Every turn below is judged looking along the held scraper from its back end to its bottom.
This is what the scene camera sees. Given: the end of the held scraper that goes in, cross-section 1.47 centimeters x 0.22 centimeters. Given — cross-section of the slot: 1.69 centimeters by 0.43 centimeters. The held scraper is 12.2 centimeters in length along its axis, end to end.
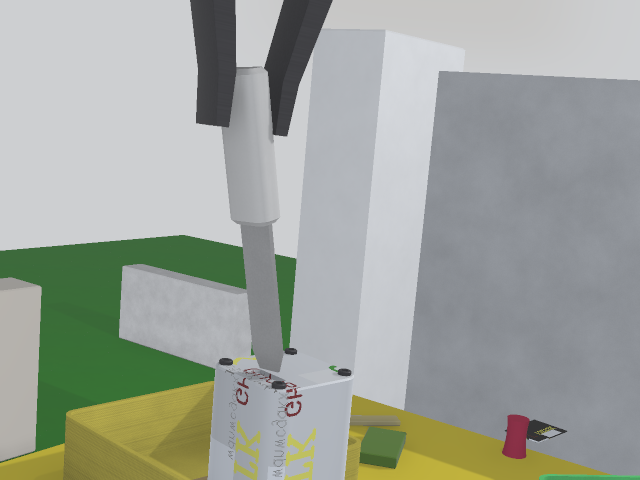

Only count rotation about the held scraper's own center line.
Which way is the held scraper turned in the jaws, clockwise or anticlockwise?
Anticlockwise
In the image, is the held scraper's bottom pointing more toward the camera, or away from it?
Away
